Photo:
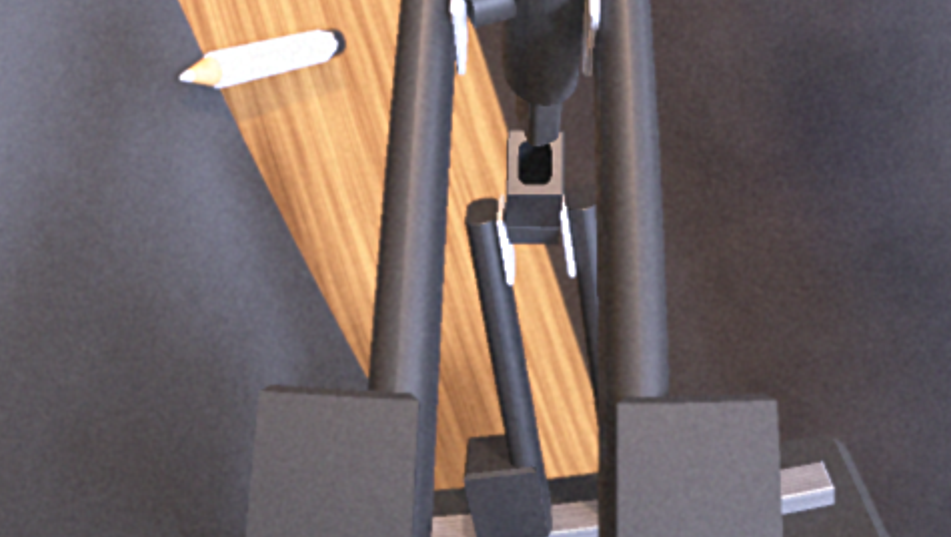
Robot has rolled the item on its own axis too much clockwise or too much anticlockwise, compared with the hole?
anticlockwise

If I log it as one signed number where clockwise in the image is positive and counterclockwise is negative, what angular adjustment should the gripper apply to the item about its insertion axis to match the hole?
21°

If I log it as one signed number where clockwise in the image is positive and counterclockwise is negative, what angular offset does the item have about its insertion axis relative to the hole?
-21°

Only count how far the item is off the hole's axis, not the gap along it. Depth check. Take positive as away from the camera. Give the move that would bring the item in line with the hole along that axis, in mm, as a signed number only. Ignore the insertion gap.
+6.9

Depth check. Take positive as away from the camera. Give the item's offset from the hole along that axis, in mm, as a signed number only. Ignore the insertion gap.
-6.9

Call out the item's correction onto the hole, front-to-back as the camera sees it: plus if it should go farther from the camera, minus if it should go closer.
+6.9 mm

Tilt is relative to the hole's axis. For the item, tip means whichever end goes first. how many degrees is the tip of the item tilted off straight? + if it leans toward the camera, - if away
+7°
